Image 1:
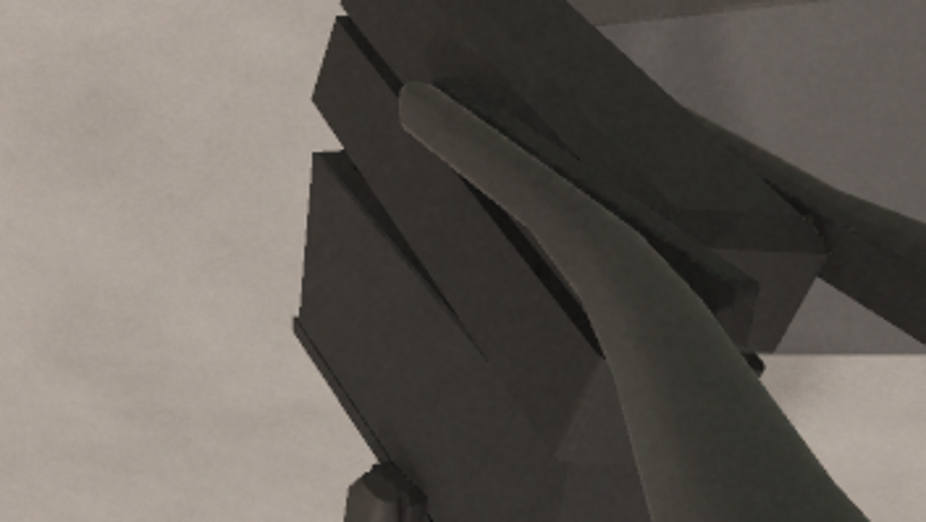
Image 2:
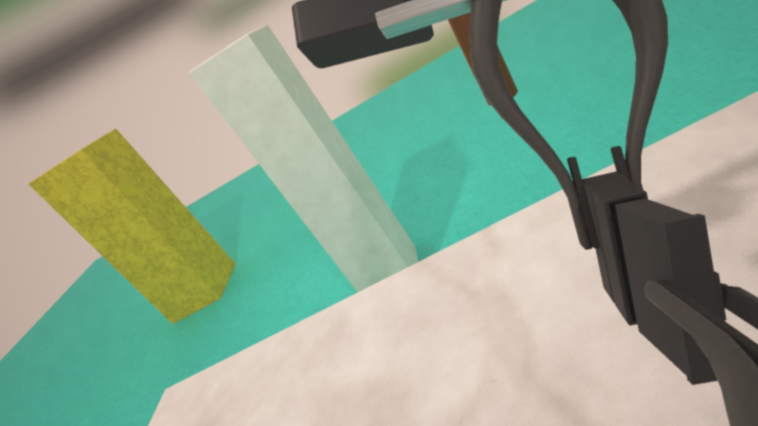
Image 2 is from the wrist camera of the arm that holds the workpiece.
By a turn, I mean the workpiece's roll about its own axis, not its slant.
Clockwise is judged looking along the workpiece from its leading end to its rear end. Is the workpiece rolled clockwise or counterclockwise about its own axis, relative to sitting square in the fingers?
Clockwise

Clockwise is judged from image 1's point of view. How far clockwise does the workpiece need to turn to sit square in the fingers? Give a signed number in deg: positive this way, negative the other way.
-16

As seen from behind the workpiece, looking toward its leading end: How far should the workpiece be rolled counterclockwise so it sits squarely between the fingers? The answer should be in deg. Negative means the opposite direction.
-16

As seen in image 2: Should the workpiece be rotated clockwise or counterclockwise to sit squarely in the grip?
Clockwise
